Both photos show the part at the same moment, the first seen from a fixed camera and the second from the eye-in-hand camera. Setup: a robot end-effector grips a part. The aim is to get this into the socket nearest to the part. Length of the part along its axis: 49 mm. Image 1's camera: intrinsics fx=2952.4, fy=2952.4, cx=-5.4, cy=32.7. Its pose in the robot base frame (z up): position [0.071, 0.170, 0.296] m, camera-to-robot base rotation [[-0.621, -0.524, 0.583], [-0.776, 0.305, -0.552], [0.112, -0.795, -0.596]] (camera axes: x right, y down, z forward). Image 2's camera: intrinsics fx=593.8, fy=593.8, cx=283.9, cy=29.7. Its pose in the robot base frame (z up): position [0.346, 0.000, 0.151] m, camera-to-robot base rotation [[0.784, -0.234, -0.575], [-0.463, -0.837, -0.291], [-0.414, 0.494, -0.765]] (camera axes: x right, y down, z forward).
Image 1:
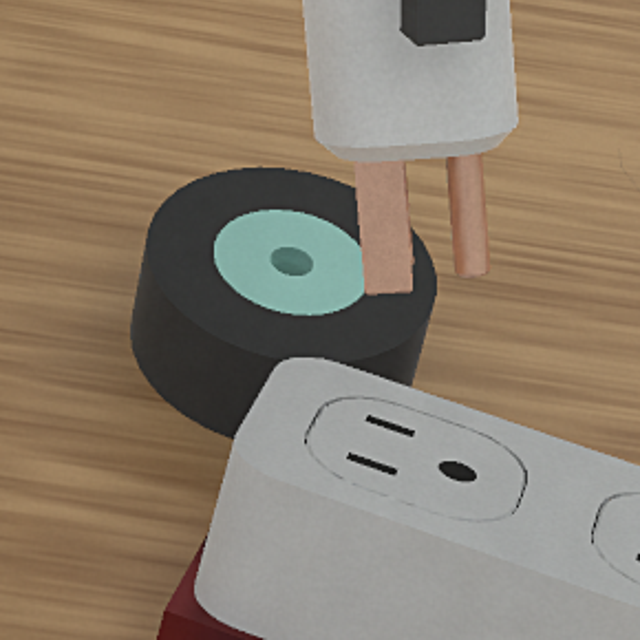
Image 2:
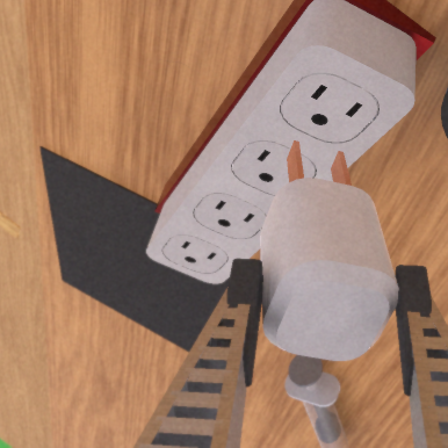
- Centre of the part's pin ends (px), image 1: x=428, y=276
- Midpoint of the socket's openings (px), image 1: x=416, y=457
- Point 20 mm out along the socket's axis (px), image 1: x=454, y=330
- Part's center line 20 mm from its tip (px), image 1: x=416, y=131
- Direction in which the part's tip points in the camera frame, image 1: [0.11, 0.98, 0.19]
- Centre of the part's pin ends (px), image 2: x=308, y=169
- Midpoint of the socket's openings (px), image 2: x=328, y=109
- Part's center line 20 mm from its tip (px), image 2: x=316, y=220
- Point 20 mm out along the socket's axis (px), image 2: x=319, y=160
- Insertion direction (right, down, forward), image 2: [0.18, -0.64, 0.75]
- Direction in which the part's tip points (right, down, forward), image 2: [-0.06, -0.42, 0.91]
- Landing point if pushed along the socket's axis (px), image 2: x=322, y=94
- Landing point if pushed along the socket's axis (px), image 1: x=374, y=460

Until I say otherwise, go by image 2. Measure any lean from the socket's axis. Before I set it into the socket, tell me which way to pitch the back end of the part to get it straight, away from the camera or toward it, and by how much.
Away from the camera by 17°

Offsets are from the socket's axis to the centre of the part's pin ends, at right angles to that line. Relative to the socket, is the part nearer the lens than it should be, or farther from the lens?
Nearer

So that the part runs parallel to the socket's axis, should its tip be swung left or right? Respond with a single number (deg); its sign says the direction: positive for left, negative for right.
-12

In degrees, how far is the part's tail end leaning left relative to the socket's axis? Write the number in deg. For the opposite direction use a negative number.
-12

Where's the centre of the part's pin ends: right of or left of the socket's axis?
Left

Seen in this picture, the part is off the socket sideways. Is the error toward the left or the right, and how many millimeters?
Toward the left, 2.6 mm

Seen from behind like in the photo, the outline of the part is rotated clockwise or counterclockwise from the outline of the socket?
counterclockwise

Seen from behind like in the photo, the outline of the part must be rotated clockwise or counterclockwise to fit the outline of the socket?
clockwise
